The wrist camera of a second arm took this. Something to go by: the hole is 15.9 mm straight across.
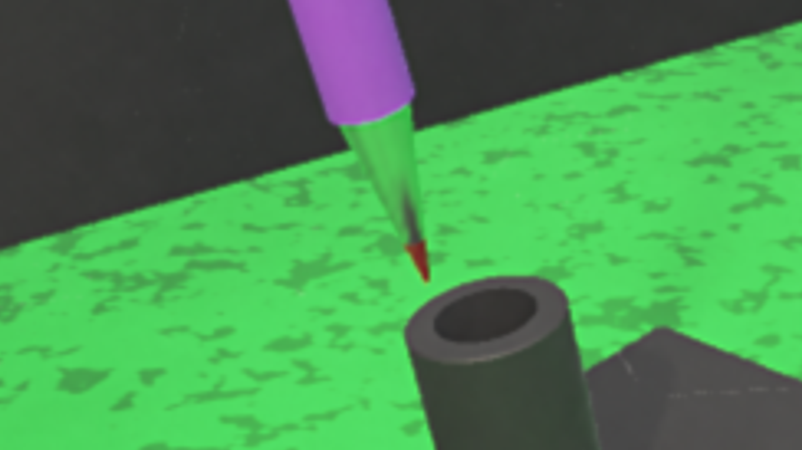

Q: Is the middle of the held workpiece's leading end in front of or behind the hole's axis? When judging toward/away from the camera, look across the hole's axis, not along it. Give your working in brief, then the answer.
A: Leading end at (427, 281), hole at (485, 315)
Gap along the axis ≈ 1.9 mm
Pushed straight in, it lands at (430, 291)
Its miss has a component of 36.3 px away from the viewer
Scale that way ≈ 3.08 px/mm
Offset = 36.3 / 3.08 = 11.8 mm
Answer: Behind

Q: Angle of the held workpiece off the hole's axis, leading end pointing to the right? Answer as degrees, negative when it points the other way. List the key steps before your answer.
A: Leading end at (427, 281)
30 mm back along its center line: (371, 105)
If it were straight, that would be at (380, 100)
The difference has a component of 9.7 px to the left
At about 6.94 px/mm, that's 9.7 / 6.94 = 1.4 mm
Its tail end leans asin(1.4 / 30) = 3° that way, so its leading end points to the right
Answer: 3

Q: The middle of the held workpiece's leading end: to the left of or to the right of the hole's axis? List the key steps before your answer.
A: Leading end at (427, 281), hole at (485, 315)
Gap along the axis ≈ 1.9 mm
Pushed straight in, it lands at (430, 291)
Its miss has a component of 47.7 px to the left
Scale that way ≈ 6.63 px/mm
Offset = 47.7 / 6.63 = 7.2 mm
Answer: Left

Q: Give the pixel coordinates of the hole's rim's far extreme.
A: (478, 291)

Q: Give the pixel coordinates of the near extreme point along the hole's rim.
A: (492, 340)

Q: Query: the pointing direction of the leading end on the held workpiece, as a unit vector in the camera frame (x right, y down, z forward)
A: [0.26, 0.79, 0.56]
